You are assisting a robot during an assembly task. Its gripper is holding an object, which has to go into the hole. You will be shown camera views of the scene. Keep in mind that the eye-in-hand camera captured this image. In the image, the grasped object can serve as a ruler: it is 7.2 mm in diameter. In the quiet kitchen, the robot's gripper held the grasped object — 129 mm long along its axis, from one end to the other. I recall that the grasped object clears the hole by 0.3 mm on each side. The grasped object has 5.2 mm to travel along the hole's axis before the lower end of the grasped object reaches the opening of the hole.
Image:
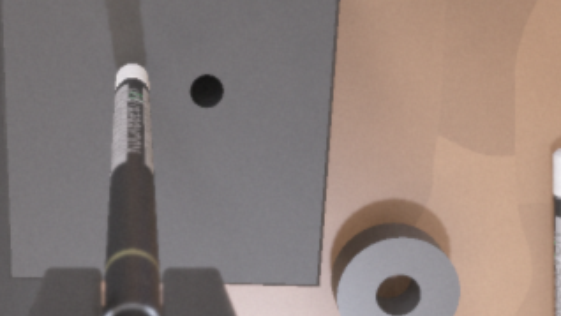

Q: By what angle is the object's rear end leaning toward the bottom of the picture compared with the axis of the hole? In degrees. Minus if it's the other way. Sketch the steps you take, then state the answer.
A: Leading end at (132,79)
50 mm back along its center line: (132,148)
If it were straight, that would be at (115,123)
The difference has a component of 24.3 px toward the bottom of the picture
At about 5.58 px/mm, that's 24.3 / 5.58 = 4.4 mm
Its rear end leans asin(4.4 / 50) = 5° that way, so its leading end points toward the top of the picture
=> +5
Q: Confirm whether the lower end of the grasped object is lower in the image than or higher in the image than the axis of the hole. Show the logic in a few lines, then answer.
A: Leading end at (132,79), hole at (206,91)
Gap along the axis ≈ 5.2 mm
Pushed straight in, it lands at (133,75)
Its miss has a component of 15.2 px toward the top of the picture
Scale that way ≈ 4.42 px/mm
Offset = 15.2 / 4.42 = 3.4 mm
=> Higher
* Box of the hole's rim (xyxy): [190, 74, 223, 108]
